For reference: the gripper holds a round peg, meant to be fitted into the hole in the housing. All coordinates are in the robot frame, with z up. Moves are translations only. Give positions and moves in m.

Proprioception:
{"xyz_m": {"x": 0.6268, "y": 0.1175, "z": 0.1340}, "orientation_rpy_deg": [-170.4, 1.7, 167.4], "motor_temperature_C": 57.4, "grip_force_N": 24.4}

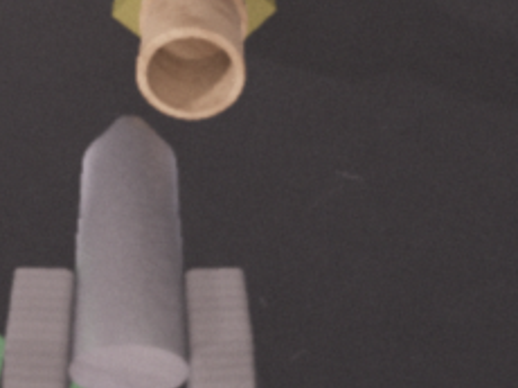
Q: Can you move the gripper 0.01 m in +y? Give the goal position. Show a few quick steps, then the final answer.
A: Now at {"x": 0.6268, "y": 0.1175, "z": 0.1340}
Move by {"x": 0.0000, "y": 0.0100, "z": 0.0000}
x: 0.6268 + 0.0000 = 0.6268
y: 0.1175 + 0.0100 = 0.1275
z: 0.1340 + 0.0000 = 0.1340
=> {"x": 0.6268, "y": 0.1275, "z": 0.1340}
